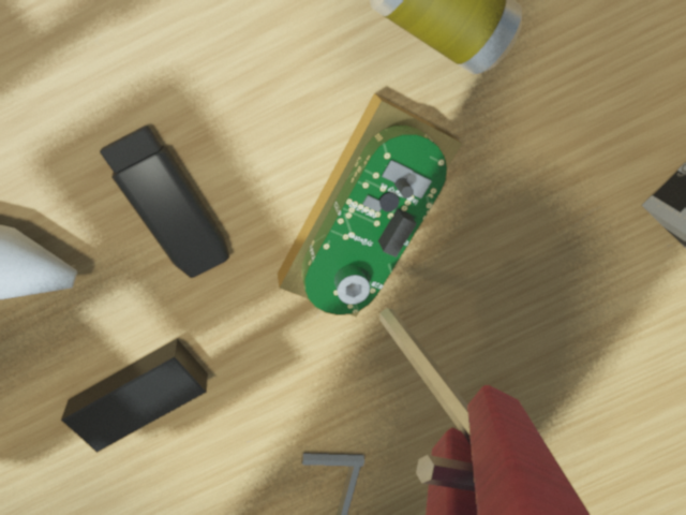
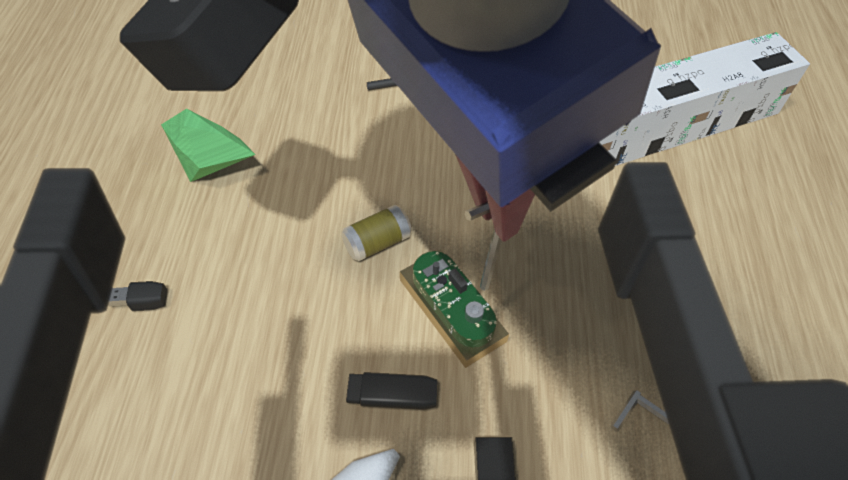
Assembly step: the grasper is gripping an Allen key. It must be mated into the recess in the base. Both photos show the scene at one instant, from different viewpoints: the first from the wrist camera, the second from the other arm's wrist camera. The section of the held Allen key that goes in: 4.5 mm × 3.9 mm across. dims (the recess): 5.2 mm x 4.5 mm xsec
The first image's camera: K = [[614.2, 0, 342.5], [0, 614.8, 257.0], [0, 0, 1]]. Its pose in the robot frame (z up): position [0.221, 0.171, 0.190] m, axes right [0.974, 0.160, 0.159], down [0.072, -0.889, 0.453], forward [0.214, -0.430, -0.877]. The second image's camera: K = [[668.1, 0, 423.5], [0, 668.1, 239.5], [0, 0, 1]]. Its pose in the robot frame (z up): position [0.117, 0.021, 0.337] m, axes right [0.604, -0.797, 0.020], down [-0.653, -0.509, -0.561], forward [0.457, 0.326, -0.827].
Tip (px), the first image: (386, 314)
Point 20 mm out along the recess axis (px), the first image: (367, 330)
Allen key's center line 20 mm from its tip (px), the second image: (491, 260)
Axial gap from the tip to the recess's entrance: 12.4 mm
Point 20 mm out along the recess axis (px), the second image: (478, 289)
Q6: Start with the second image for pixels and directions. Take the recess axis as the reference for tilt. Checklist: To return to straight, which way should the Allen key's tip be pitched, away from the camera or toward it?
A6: The tip should be pitched 9° away from the camera.
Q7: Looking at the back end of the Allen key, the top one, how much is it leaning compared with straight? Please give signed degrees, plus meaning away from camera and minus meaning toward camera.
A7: +9°
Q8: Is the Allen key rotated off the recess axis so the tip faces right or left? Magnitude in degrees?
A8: 3 degrees left
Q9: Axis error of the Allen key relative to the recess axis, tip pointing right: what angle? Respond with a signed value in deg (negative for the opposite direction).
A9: -3
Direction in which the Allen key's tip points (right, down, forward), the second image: [-0.10, 0.68, 0.73]
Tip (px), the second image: (484, 287)
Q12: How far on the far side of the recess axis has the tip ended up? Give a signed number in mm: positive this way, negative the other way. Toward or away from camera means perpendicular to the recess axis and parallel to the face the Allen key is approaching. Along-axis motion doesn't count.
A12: 6.0
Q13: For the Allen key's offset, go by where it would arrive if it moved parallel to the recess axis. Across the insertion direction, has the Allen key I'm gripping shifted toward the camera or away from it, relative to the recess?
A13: It has shifted away from the camera.
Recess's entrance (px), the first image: (353, 289)
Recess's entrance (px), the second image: (474, 309)
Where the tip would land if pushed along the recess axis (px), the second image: (481, 300)
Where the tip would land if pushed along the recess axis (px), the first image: (376, 290)
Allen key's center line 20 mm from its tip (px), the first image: (419, 358)
